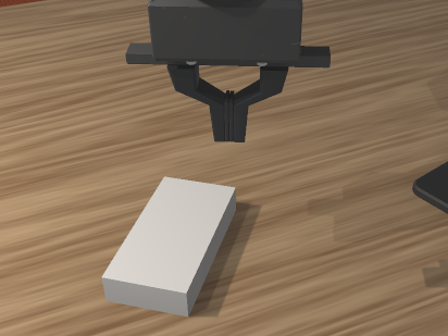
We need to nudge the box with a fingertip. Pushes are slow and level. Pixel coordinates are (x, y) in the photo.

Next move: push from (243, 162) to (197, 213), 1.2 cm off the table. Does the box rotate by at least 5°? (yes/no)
no
